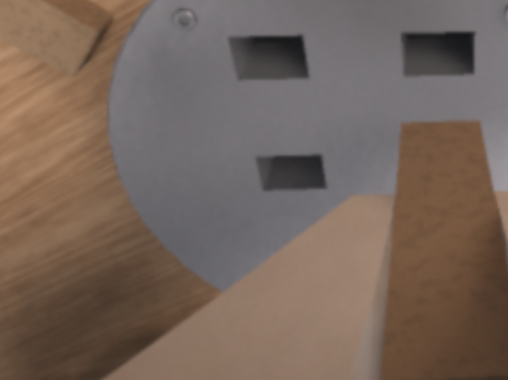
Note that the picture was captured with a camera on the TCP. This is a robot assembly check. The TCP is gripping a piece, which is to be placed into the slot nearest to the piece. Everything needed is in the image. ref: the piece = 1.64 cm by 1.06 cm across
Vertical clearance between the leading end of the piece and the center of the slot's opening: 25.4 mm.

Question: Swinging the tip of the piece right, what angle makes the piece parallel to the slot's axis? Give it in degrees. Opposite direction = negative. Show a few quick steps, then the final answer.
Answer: Tip at (441, 143)
50 mm back along its center line: (449, 292)
If it were straight, that would be at (447, 335)
The difference has a component of 3.9 px right
At about 6.88 px/mm, that's 3.9 / 6.88 = 0.6 mm
Its tail end leans asin(0.6 / 50) = 1° that way, so its tip points left
=> 1
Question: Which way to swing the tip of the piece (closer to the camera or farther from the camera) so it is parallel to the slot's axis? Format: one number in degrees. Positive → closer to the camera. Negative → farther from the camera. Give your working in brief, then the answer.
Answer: If it were straight, the piece would be seen about 35° from end-on
It's seen about 25° from end-on
Its tail end leans 35 - 25 = 10° closer to the camera, so its tip points farther from the camera
=> 10
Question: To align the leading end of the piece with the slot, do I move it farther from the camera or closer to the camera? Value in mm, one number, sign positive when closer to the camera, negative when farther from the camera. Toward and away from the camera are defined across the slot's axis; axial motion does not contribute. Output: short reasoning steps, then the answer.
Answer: Tip at (441, 143), slot at (438, 54)
Gap along the axis ≈ 25.4 mm
Pushed straight in, it lands at (439, 83)
Its miss has a component of 29.5 px farther from the camera
Scale that way ≈ 3.68 px/mm
Offset = 29.5 / 3.68 = 8.0 mm
=> 8.0
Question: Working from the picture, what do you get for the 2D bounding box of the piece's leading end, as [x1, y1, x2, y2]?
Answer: [404, 121, 476, 164]
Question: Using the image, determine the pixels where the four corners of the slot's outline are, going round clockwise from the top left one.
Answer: (400, 32), (474, 31), (474, 74), (403, 76)
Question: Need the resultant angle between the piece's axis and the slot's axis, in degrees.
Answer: 10°
